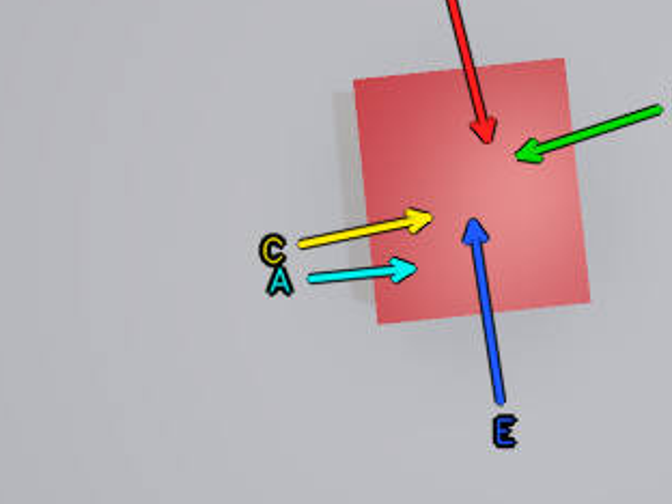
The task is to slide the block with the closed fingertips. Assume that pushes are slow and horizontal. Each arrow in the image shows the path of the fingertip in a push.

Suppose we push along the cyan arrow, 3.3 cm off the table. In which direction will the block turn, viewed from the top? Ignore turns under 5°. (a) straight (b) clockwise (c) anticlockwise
c
